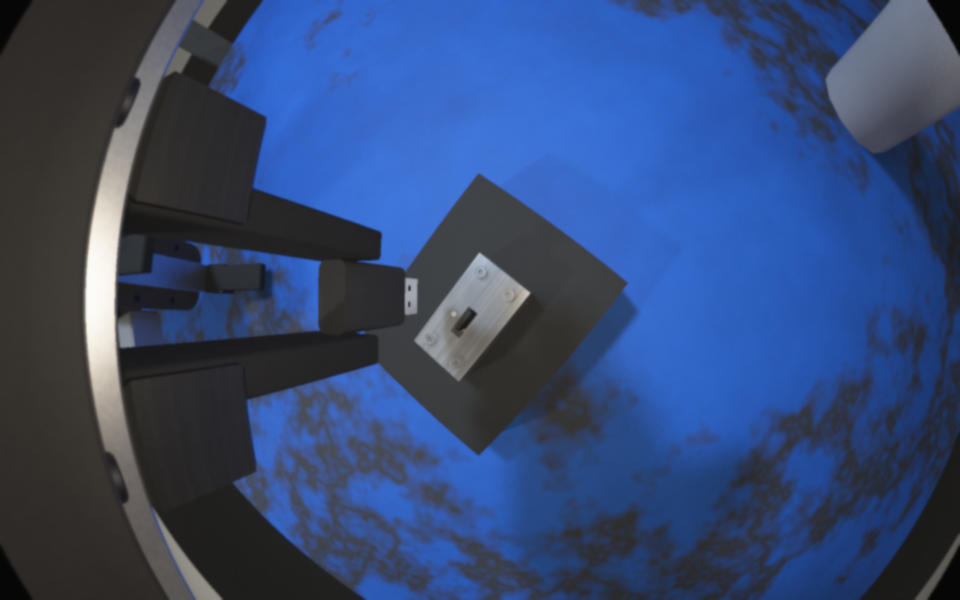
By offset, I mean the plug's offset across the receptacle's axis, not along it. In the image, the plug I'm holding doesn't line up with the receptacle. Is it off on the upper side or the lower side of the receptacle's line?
upper

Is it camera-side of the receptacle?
No.

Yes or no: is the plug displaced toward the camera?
No

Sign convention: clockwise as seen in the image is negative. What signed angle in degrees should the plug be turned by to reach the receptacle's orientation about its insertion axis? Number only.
-37

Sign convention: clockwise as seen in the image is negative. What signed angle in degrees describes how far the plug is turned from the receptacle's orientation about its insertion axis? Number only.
37

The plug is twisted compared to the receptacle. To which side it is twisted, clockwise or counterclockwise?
Counterclockwise
